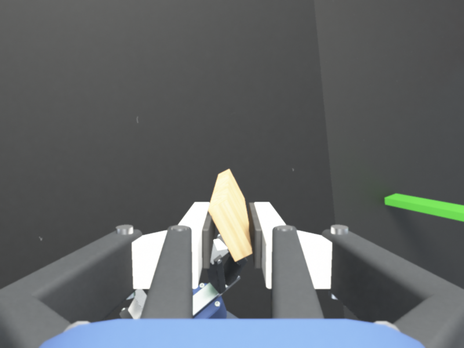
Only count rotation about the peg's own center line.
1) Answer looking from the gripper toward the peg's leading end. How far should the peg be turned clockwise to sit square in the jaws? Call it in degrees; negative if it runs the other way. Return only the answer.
27
